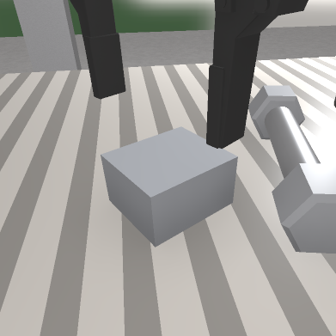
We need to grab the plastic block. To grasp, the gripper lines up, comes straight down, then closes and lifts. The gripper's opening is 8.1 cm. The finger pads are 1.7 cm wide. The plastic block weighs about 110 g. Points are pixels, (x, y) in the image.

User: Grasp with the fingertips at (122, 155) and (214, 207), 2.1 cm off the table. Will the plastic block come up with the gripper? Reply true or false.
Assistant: true
